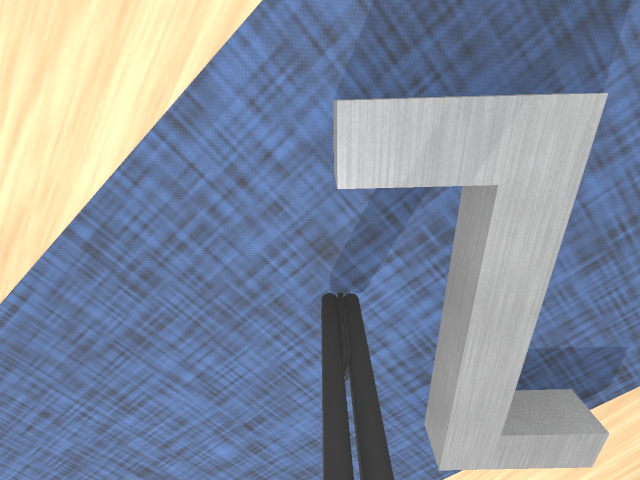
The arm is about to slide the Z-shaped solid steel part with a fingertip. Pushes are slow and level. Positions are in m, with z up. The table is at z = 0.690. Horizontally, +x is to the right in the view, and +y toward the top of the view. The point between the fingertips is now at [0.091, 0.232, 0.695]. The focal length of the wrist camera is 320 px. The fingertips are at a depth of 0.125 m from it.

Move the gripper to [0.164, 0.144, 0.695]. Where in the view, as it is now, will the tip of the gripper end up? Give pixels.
[480, 448]

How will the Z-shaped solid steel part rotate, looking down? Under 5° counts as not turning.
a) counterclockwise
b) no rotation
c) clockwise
a

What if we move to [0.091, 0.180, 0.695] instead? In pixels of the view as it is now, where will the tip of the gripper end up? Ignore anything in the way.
[336, 399]
